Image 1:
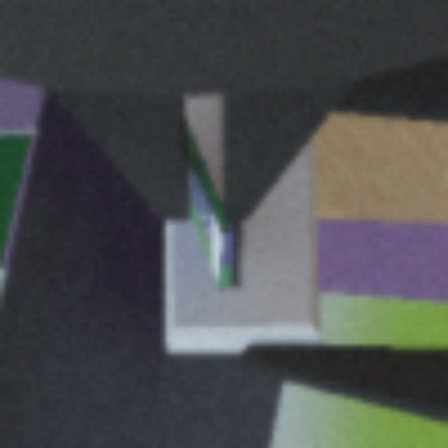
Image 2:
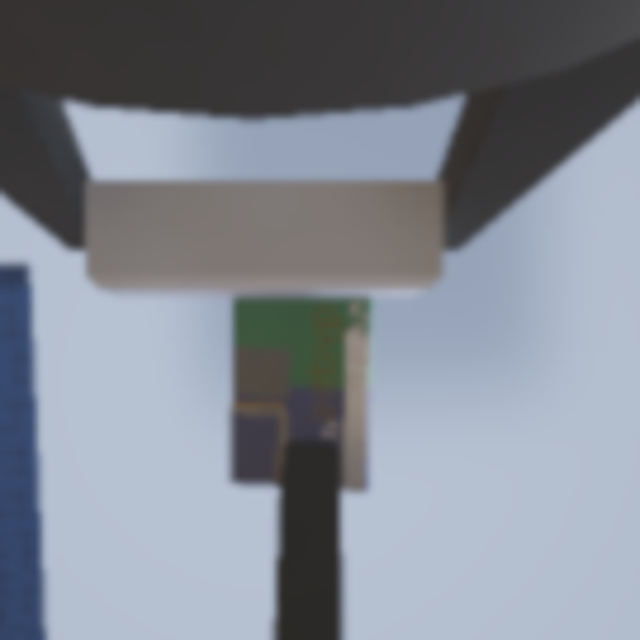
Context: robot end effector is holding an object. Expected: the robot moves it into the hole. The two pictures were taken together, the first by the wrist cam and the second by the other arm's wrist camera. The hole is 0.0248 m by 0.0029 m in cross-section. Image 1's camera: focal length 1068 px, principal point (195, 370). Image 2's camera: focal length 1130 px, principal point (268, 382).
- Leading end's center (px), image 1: (202, 232)
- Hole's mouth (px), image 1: (231, 223)
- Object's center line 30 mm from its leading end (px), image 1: (200, 172)
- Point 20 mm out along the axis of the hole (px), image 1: (233, 187)
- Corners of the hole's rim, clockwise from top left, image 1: (223, 161), (238, 161), (240, 286), (224, 286)
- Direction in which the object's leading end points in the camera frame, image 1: [0.02, 0.20, 0.98]
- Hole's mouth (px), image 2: (292, 293)
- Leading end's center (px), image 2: (302, 297)
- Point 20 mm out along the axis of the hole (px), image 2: (292, 416)
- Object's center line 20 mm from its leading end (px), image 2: (299, 416)
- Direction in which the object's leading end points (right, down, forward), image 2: [0.02, -1.00, -0.03]
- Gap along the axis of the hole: 0.000 m
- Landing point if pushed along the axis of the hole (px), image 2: (302, 295)
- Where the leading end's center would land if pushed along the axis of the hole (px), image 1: (202, 232)
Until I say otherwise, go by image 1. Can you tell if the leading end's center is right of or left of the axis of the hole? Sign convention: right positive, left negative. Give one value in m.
-0.006
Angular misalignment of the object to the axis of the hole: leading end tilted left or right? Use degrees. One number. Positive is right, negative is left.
0
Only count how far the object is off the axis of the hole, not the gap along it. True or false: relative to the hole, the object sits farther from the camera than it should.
False
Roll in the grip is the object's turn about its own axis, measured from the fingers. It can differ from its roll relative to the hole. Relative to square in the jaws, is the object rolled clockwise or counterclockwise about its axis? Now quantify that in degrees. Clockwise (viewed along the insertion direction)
Counterclockwise, 20°
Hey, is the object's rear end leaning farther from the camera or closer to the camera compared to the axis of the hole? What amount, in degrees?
Farther, 1°
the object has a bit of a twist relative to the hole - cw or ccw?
ccw
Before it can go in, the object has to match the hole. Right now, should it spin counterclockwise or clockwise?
clockwise
